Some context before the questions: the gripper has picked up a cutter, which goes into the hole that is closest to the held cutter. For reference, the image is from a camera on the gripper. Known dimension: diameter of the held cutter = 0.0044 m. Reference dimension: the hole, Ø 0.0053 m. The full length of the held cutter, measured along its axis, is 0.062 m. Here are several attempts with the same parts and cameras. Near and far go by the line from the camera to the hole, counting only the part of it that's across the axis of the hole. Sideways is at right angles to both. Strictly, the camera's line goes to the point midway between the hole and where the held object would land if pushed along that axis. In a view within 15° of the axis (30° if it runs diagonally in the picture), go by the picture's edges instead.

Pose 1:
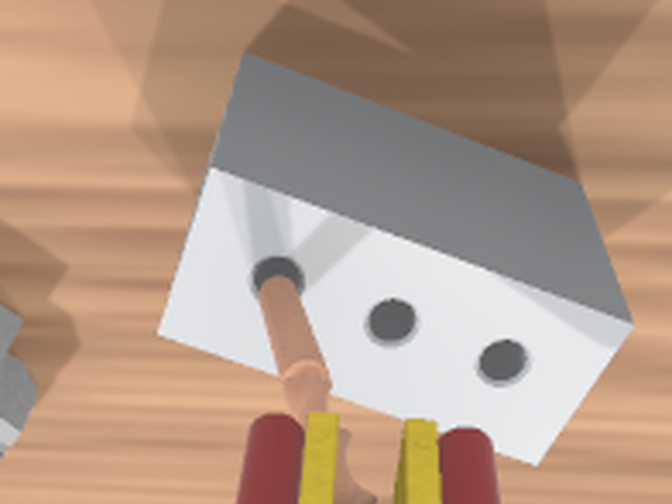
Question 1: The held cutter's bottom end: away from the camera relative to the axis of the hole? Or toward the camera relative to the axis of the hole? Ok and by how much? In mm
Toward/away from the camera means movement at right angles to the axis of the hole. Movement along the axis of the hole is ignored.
Away, 1.3 mm

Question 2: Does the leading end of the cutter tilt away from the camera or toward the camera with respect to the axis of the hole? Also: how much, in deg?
Away, 11.9°

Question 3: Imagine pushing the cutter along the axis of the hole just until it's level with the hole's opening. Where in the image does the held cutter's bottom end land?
(277, 292)

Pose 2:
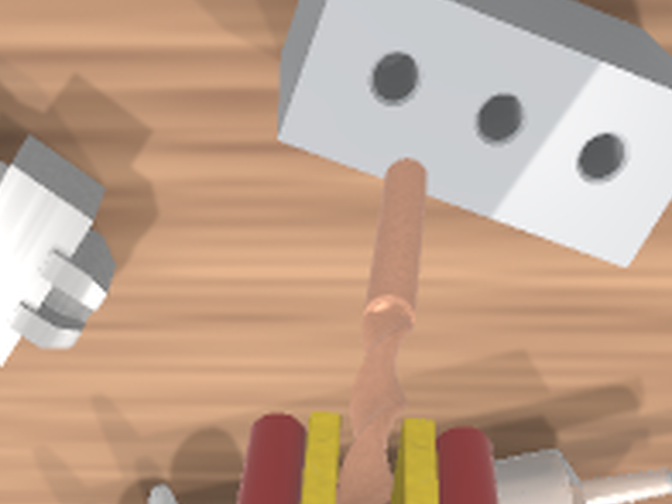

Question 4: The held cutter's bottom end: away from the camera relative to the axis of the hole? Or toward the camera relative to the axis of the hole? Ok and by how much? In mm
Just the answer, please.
Away, 2.8 mm

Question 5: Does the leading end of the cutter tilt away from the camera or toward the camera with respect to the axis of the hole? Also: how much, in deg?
Toward, 2.0°

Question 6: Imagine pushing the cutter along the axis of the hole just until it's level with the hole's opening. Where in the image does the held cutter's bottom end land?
(390, 105)

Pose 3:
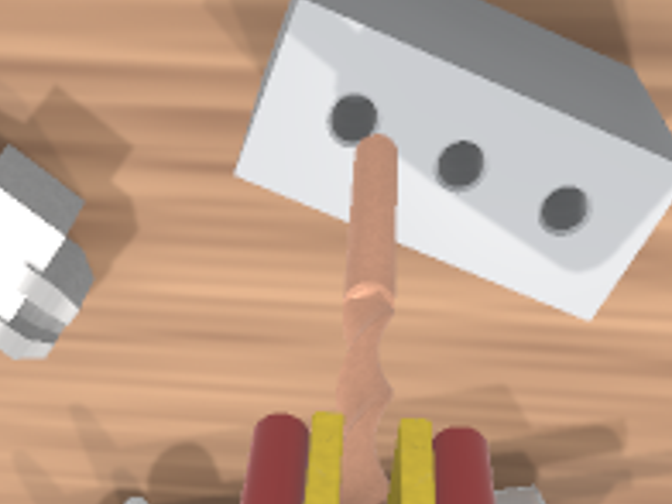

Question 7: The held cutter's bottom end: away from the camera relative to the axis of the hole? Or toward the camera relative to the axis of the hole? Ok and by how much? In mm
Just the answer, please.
Toward, 2.3 mm

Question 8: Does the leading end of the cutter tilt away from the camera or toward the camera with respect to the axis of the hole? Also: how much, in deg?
Toward, 6.2°

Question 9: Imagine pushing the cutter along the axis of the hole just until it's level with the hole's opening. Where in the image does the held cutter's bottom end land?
(377, 98)

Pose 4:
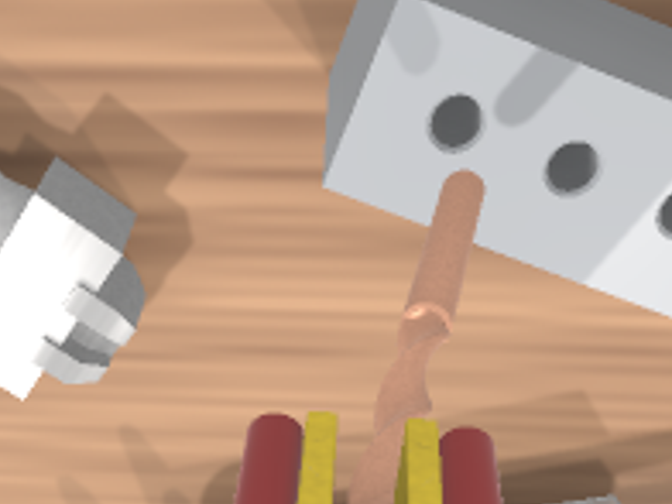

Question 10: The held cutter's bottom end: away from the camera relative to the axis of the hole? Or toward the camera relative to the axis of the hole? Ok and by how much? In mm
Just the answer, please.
Away, 3.6 mm

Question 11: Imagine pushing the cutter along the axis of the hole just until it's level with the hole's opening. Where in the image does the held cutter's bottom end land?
(457, 157)

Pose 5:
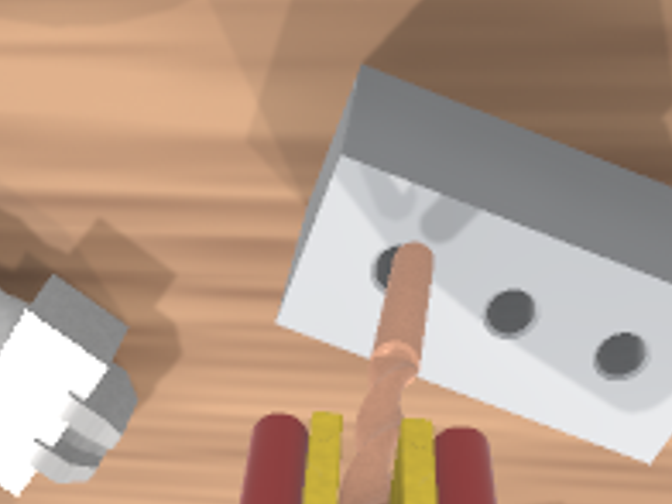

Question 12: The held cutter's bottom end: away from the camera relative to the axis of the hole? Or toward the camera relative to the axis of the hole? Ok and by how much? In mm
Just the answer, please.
Toward, 2.6 mm

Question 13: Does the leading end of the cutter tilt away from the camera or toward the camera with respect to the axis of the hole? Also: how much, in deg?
Away, 3.4°

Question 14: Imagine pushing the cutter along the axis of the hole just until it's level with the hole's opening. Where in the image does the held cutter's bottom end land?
(414, 247)

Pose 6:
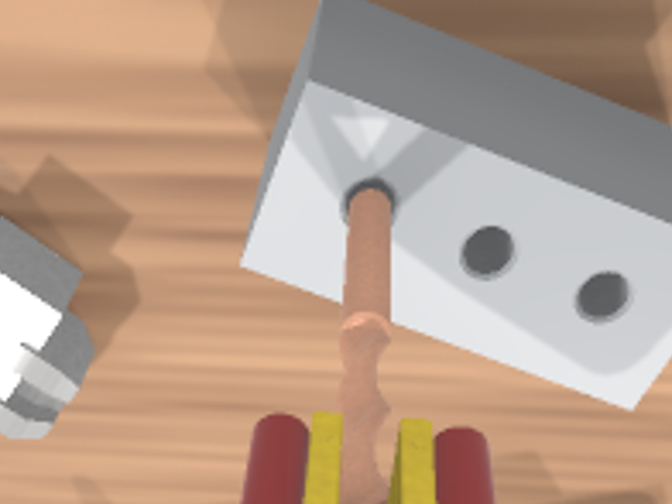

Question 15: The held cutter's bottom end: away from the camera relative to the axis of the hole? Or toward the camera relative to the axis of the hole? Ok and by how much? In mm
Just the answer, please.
0.0 mm

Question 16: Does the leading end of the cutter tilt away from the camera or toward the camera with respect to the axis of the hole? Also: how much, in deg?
0.0°

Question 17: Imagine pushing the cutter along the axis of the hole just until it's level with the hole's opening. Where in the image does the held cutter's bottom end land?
(369, 206)
